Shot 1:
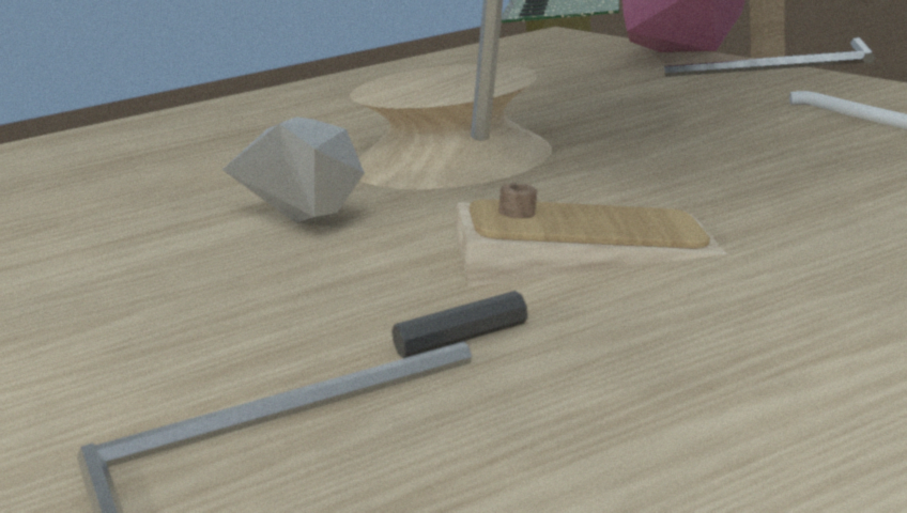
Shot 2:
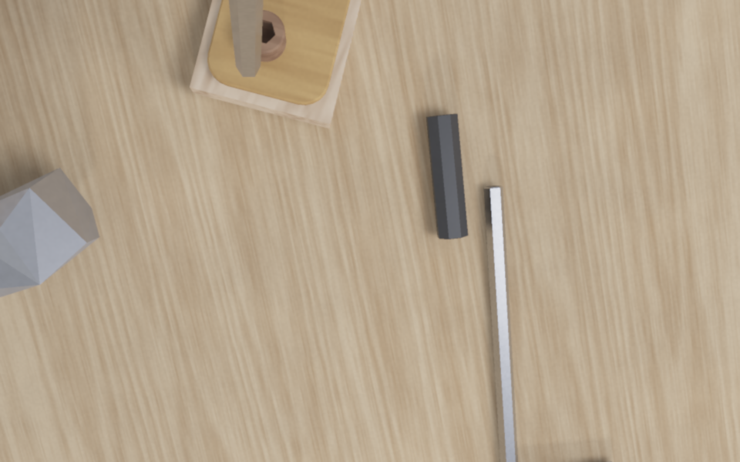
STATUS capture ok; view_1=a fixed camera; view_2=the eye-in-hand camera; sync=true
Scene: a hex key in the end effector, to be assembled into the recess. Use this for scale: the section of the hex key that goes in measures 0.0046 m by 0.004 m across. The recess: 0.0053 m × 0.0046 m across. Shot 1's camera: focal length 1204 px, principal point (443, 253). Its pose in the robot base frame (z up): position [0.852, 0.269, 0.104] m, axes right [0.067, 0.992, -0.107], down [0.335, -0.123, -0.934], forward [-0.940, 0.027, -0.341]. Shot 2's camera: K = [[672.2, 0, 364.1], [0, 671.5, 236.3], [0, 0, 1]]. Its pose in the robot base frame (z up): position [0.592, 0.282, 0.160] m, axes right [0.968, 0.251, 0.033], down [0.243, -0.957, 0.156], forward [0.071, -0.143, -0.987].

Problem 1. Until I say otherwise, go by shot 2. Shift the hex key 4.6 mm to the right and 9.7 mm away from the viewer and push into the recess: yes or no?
No. Swing the hex key's back end 4.4° to the left and 2.5° away from the viewer, pivoting on its tip. Roll it 17.3° clockwise, as seen from its back end. Then make that move, and guide it straight in.
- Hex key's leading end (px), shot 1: (479, 138)
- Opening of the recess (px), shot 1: (519, 187)
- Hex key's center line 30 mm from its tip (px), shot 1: (491, 14)
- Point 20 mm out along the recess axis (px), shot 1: (527, 107)
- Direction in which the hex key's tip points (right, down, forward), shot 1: [-0.08, 0.91, 0.41]
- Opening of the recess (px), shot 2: (262, 31)
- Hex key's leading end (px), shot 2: (248, 66)
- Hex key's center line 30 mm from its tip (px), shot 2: (246, 14)
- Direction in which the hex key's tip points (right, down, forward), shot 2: [-0.16, 0.00, 0.99]
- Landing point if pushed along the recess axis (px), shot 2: (253, 82)
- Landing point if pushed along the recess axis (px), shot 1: (475, 186)
